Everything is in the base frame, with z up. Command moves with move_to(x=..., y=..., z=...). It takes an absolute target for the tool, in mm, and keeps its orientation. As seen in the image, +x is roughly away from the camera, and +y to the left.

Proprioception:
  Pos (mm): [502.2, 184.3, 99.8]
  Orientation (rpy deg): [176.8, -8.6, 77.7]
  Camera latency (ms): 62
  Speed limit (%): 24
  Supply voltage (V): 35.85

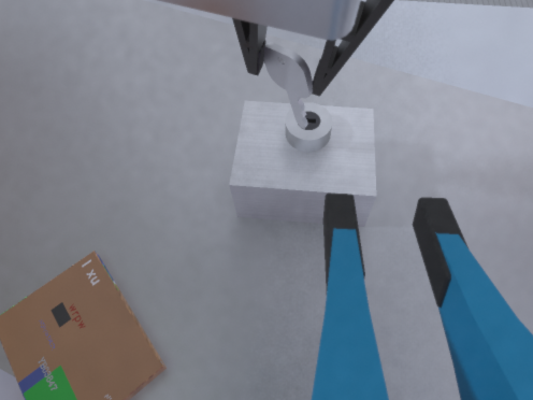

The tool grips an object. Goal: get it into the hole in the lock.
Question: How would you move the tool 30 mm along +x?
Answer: move_to(x=532.2, y=184.3, z=99.8)
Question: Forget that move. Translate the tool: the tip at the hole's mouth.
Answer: move_to(x=514.8, y=182.0, z=88.4)
